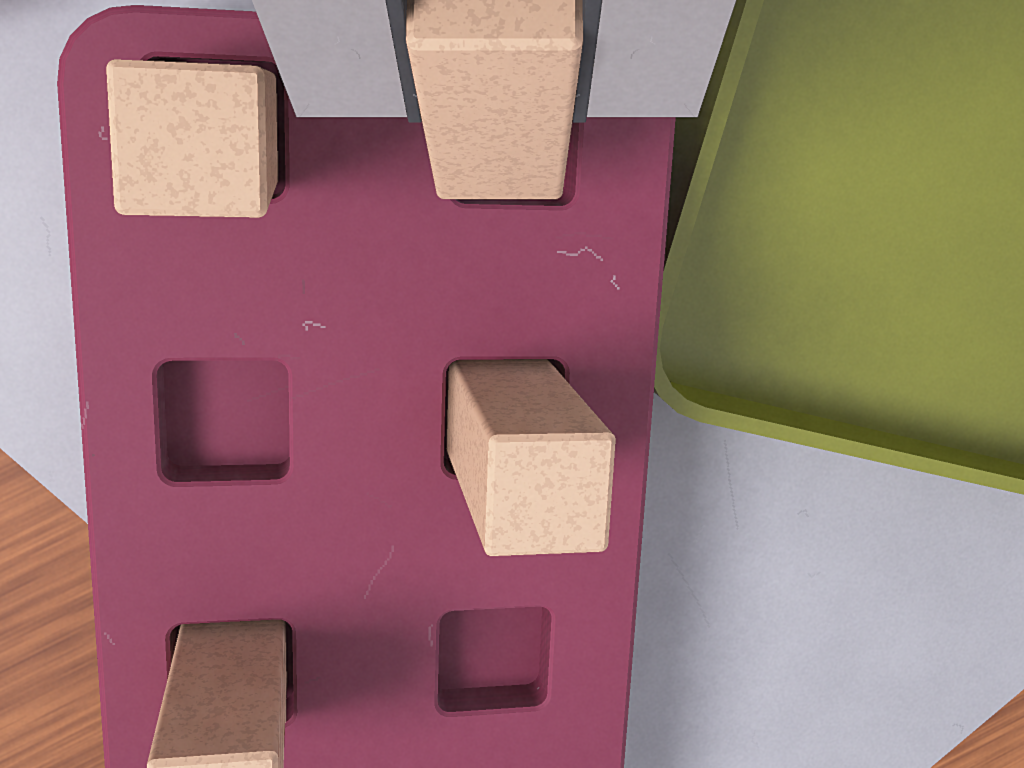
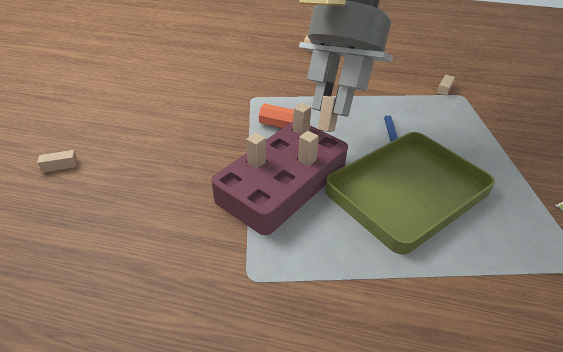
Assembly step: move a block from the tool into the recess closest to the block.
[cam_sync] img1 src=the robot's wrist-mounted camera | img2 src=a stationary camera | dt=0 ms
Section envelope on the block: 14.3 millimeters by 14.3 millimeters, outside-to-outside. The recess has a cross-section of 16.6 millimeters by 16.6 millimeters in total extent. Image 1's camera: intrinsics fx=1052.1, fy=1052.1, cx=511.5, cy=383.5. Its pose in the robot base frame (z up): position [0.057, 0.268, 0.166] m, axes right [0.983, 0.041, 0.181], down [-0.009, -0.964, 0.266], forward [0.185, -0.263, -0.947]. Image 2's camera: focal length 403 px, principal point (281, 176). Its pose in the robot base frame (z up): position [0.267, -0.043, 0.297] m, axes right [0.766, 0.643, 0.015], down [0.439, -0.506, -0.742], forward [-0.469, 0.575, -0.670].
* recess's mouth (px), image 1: (516, 140)
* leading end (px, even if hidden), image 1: (499, 141)
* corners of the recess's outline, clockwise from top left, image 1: (454, 69), (582, 76), (575, 206), (450, 204)
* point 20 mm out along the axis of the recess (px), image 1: (550, 148)
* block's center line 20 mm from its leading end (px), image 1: (497, 58)
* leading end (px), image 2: (325, 130)
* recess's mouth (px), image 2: (328, 142)
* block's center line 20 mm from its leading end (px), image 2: (329, 112)
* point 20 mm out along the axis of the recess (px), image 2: (329, 127)
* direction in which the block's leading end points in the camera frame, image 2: [-0.15, 0.95, 0.26]
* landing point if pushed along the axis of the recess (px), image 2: (324, 140)
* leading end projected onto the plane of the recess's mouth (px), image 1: (481, 136)
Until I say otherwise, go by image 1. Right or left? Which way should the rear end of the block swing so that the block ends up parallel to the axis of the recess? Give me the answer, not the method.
right
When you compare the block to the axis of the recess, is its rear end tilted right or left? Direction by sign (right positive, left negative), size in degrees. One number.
-9.4
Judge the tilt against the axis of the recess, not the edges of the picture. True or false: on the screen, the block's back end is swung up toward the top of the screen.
True
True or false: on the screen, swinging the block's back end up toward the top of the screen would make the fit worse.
True
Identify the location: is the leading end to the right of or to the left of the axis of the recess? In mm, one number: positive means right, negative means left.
-4.5
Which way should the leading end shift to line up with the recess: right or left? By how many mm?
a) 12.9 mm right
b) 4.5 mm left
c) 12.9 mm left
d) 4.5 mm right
d
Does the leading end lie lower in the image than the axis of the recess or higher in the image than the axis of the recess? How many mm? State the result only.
0.5 mm higher
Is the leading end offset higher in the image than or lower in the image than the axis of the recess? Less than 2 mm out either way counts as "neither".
neither
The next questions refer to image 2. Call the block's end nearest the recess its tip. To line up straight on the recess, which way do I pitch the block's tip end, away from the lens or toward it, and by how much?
Away from the lens, 27.3°
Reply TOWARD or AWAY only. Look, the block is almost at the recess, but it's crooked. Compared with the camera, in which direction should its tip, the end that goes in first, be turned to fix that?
AWAY
